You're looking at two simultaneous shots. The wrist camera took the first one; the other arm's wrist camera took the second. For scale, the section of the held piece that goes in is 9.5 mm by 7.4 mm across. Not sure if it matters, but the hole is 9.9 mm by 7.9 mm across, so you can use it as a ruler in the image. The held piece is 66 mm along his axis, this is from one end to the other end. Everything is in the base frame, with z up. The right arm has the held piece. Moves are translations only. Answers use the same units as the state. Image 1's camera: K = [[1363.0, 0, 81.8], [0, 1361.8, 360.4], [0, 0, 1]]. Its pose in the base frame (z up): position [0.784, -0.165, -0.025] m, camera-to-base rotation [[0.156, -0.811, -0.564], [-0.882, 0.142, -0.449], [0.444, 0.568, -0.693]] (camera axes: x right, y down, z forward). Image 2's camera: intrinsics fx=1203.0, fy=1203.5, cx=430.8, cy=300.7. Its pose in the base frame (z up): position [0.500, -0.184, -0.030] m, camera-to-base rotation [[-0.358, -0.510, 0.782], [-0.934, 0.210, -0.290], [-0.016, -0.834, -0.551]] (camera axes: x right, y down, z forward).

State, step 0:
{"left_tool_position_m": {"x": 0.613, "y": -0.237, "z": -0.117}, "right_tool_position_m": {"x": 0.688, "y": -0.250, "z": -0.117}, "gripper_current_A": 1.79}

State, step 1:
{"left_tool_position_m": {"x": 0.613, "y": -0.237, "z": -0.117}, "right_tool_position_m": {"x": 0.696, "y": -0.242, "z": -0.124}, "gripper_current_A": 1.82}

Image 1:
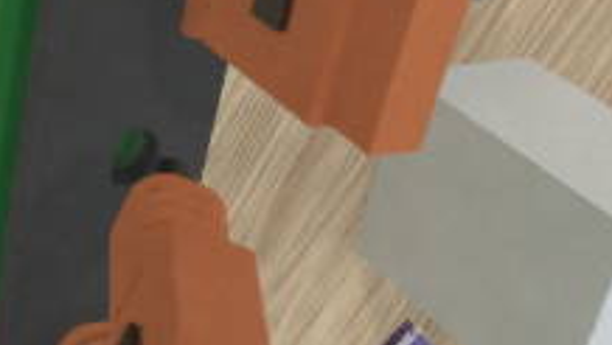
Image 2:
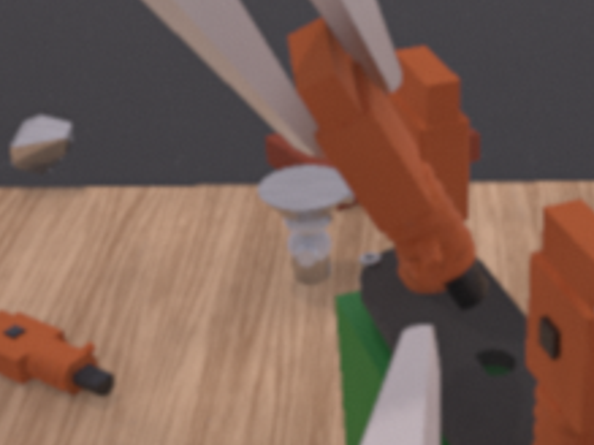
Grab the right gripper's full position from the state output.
{"x": 0.696, "y": -0.242, "z": -0.124}
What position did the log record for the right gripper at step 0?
{"x": 0.688, "y": -0.250, "z": -0.117}
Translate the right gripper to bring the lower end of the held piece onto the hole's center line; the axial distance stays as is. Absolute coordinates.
{"x": 0.692, "y": -0.246, "z": -0.124}
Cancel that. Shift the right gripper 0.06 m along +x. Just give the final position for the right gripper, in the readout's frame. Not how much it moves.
{"x": 0.756, "y": -0.242, "z": -0.124}
